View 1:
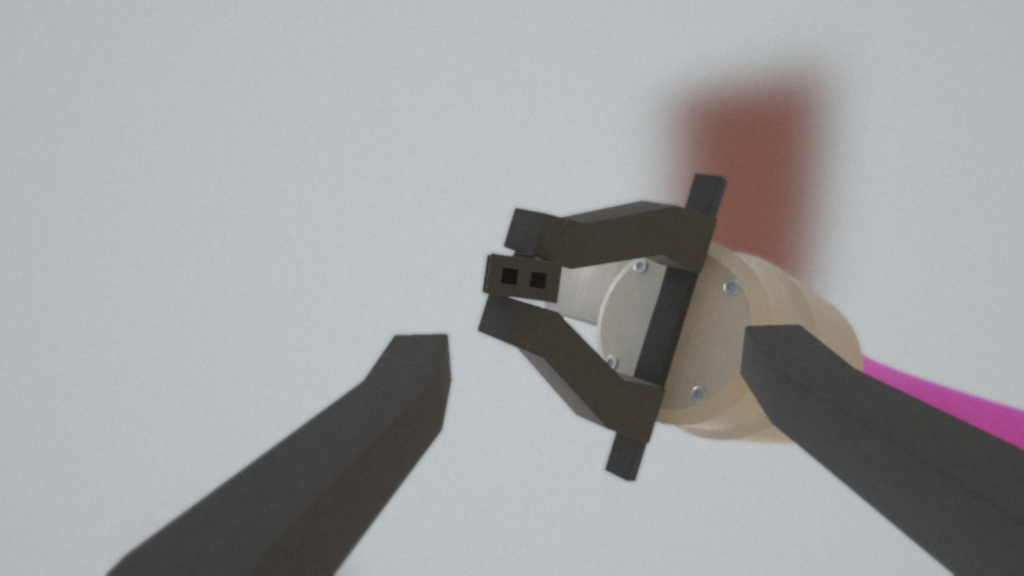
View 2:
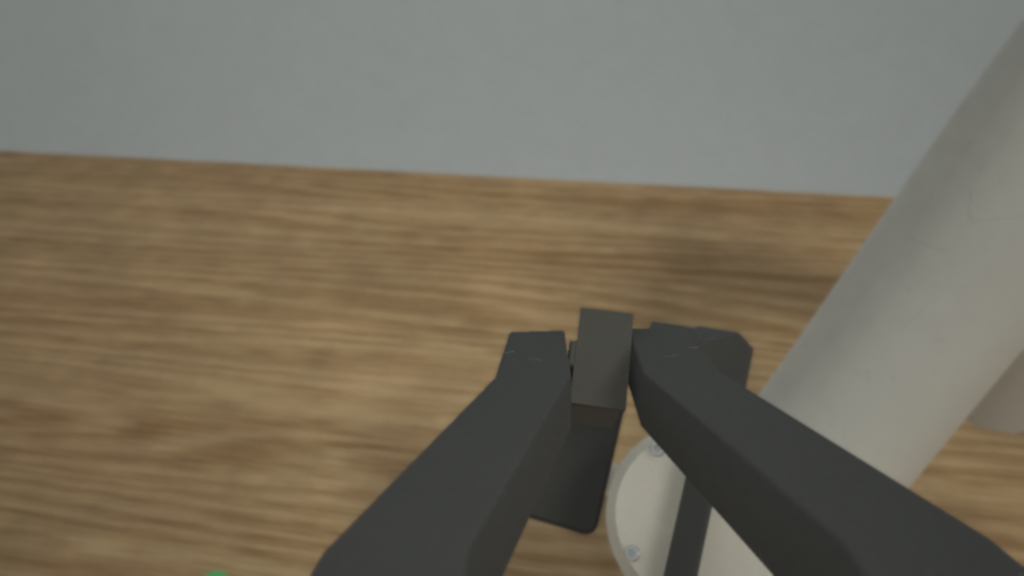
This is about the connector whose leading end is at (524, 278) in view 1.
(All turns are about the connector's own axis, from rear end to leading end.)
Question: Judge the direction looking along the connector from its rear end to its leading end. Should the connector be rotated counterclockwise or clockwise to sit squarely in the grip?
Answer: counterclockwise
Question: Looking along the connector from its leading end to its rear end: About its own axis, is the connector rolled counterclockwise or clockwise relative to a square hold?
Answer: counterclockwise
